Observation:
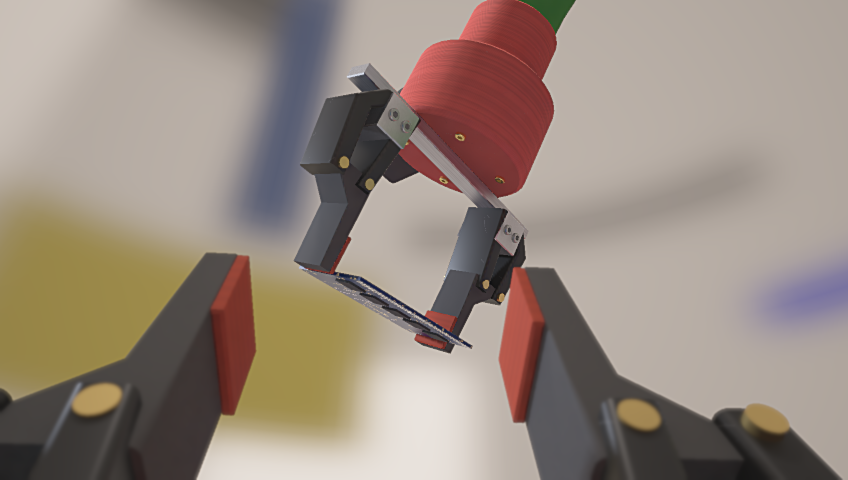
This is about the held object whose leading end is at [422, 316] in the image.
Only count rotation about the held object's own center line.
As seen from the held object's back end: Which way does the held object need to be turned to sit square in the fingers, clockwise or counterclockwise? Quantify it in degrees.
Counterclockwise, 3°
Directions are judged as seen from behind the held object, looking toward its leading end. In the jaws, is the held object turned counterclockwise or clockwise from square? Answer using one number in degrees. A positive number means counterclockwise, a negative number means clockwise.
-3
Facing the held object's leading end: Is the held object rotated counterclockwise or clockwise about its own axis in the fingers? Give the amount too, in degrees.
Counterclockwise, 3°
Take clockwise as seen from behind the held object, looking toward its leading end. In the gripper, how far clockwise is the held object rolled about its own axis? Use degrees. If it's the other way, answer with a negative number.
3
